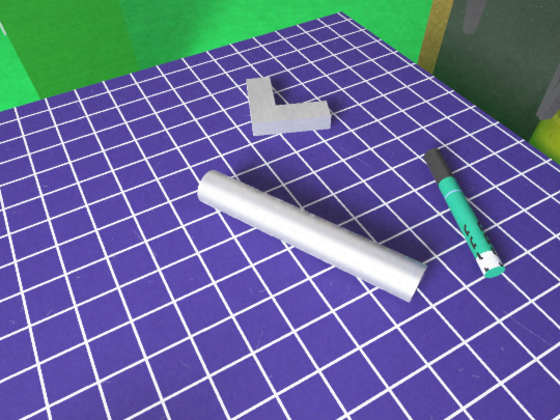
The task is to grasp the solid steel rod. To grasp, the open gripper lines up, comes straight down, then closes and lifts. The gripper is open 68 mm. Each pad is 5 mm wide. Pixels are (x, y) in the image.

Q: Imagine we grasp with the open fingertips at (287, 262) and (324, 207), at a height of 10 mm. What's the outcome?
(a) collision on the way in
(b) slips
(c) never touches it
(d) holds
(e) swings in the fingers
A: d
